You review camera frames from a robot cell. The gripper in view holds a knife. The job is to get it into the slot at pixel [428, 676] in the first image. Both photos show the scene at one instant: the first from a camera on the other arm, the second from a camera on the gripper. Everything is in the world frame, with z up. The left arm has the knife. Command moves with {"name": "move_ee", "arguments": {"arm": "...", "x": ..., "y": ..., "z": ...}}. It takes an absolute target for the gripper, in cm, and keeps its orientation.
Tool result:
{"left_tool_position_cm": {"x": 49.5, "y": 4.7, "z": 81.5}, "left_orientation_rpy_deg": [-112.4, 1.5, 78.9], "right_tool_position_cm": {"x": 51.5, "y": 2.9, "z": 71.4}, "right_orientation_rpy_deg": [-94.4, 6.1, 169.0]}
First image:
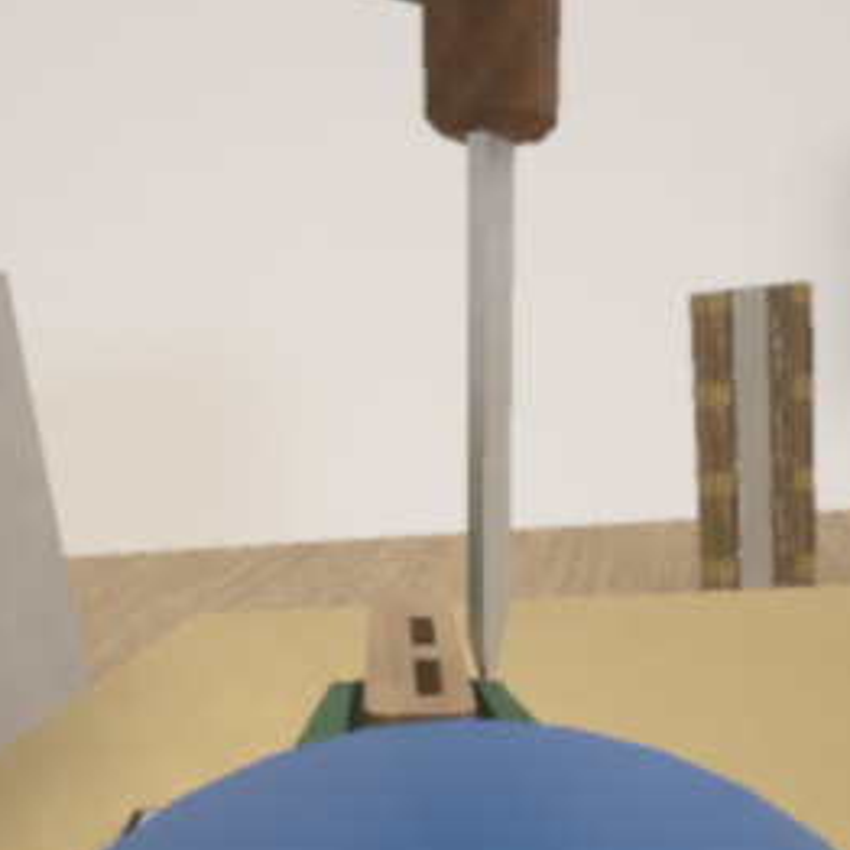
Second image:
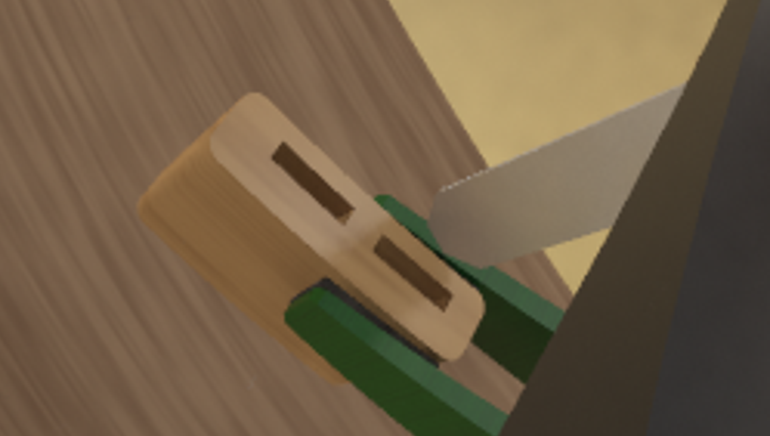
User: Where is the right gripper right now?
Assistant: {"x": 51.5, "y": 2.9, "z": 71.4}
